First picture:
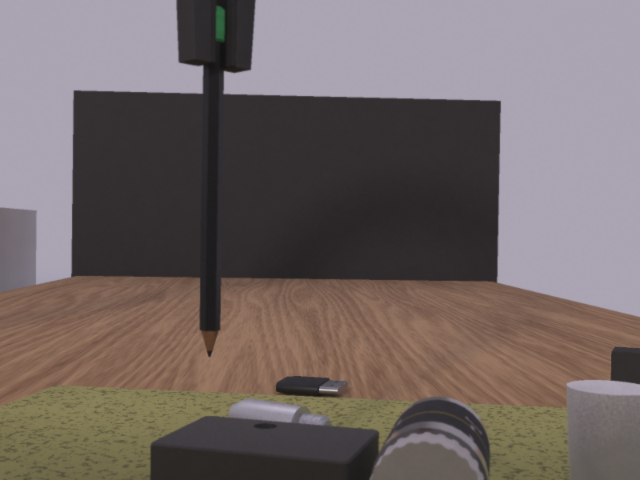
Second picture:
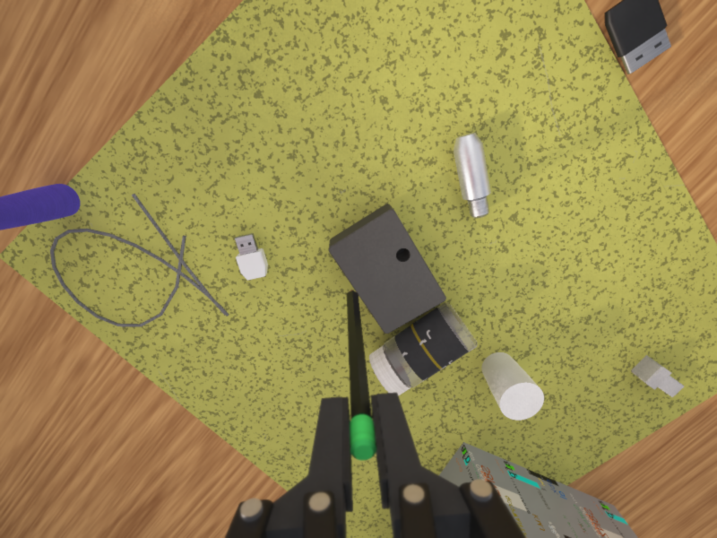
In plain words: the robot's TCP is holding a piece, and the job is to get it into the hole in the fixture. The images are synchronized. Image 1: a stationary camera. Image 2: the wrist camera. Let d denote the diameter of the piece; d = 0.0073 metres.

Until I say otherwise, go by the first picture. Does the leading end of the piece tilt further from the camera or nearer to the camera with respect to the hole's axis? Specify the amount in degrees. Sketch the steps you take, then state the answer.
If it were straight, the piece would be seen about 82° from end-on
It's seen about 82° from end-on
Its back end leans 82 - 82 = 0°
=> 0°

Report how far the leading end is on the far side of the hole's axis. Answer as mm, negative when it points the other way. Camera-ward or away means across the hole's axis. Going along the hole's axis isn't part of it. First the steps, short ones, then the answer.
The first picture: leading end at (209, 356), hole at (265, 426)
The second picture: leading end at (351, 289), hole at (403, 255)
Let g be the gap along the axis, d the offset away from the first picture's camera, and s the offset to the right in the first picture
s ≈ -20.8 mm
In the first picture it looks 23.7 mm out along the axis: 0.97 g + 0.23 d + 0.01 s = 23.7
In the second picture it looks -35.0 mm across the axis (right is positive): 0.9 d + 0.43 s = -35.0
Solving: g = 31.5 mm, d = -29.0 mm
=> -29.0
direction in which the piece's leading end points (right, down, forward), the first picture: [-0.02, 1.00, 0.02]
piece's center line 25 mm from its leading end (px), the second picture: (353, 307)
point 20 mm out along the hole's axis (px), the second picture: (408, 264)
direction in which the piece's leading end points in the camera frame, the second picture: [-0.04, -0.32, 0.95]
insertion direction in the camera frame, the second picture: [-0.04, -0.32, 0.95]
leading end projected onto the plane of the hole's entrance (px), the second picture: (350, 272)
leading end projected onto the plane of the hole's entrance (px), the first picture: (208, 445)

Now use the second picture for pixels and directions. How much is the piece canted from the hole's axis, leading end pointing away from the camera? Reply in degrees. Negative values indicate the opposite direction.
0
